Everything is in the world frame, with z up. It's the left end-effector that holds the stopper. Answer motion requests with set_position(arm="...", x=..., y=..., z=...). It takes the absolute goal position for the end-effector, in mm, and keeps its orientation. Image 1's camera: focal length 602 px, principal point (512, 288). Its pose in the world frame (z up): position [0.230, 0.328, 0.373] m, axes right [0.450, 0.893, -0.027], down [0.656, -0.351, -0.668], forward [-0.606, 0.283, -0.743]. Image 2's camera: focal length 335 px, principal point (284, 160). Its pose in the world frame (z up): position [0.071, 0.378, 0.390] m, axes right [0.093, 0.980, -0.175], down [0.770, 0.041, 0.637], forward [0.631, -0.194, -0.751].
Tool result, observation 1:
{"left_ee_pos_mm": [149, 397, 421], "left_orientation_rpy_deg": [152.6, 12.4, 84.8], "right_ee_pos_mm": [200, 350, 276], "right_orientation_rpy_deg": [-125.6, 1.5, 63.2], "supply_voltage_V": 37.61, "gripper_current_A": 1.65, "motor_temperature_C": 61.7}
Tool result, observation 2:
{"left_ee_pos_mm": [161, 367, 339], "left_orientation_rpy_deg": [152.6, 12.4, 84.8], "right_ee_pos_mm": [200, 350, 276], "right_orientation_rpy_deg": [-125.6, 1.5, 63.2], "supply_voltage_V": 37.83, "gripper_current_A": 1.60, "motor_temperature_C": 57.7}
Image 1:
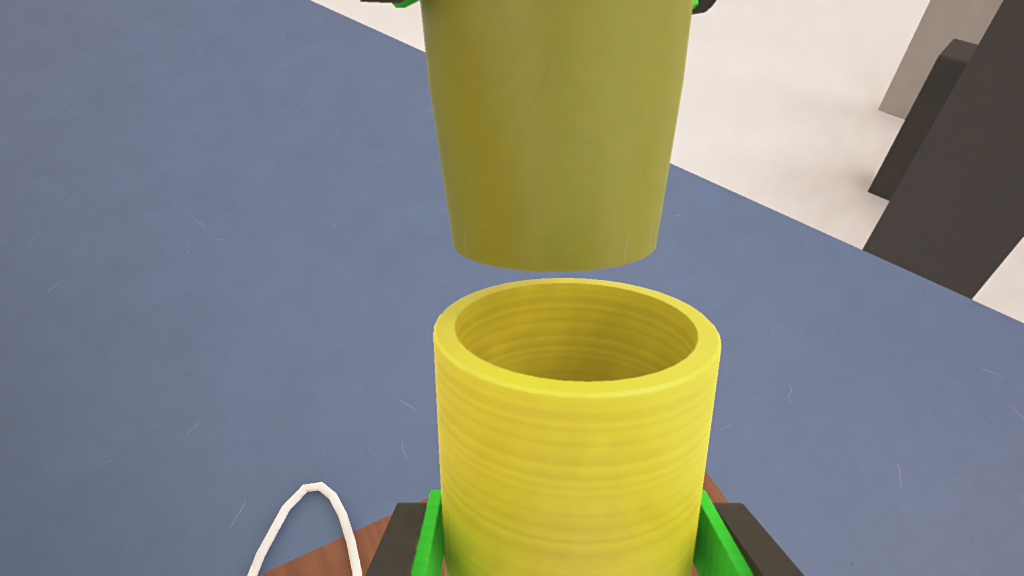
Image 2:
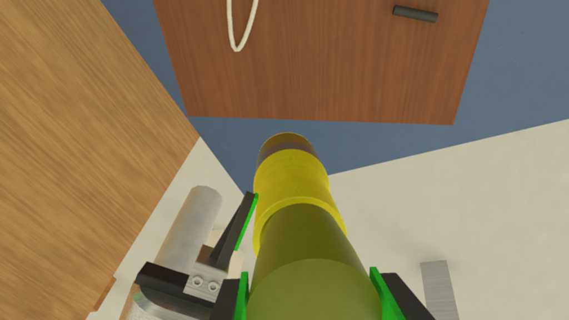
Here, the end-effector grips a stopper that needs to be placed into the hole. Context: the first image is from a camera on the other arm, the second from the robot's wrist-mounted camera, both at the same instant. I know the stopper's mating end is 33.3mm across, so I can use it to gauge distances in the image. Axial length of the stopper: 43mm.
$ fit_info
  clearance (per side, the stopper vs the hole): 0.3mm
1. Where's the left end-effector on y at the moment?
367

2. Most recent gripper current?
1.60 A

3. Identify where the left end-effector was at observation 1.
[149, 397, 421]

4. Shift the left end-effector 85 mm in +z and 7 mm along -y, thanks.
set_position(arm="left", x=161, y=360, z=424)

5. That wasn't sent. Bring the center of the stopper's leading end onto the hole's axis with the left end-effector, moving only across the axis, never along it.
set_position(arm="left", x=167, y=367, z=342)
